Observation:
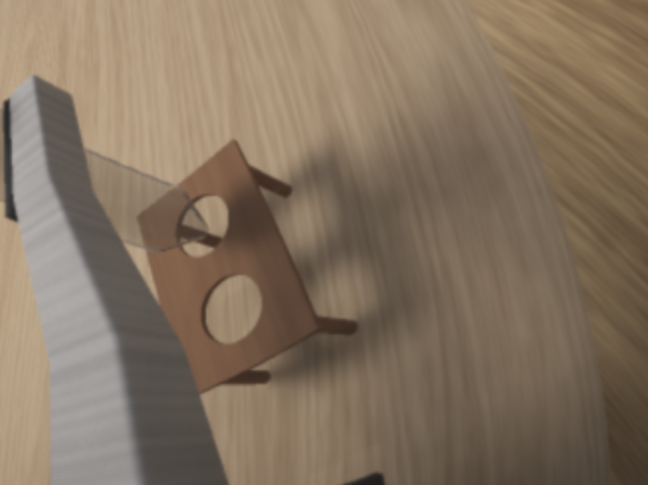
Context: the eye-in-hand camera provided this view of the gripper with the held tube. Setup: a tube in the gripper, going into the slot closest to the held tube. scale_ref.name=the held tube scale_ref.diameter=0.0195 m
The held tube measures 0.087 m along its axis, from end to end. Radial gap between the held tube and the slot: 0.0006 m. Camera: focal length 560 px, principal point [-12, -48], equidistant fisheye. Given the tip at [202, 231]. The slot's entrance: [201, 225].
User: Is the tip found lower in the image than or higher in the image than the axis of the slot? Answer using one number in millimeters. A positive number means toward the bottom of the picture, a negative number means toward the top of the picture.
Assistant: 1.7
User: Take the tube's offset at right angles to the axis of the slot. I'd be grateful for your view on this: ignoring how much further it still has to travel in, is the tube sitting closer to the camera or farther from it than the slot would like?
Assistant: closer
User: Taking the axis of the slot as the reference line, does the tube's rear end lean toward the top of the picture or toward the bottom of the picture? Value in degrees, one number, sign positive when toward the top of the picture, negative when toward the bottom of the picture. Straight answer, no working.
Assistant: 0
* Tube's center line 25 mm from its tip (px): [145, 212]
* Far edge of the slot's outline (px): [178, 217]
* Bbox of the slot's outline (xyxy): [175, 193, 228, 256]
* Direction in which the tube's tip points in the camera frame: [0.82, 0.49, 0.29]
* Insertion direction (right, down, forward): [0.81, 0.50, 0.30]
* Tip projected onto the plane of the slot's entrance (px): [213, 235]
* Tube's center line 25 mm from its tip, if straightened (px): [146, 211]
